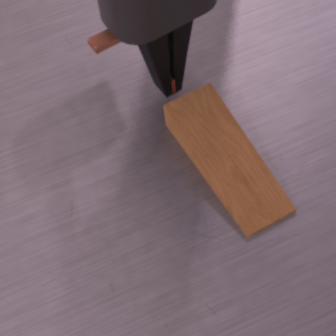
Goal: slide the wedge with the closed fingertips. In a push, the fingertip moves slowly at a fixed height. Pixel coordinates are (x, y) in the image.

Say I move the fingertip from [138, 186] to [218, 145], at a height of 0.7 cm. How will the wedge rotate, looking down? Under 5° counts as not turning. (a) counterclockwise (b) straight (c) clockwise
b

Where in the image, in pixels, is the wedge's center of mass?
[217, 145]

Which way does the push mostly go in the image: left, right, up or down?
right
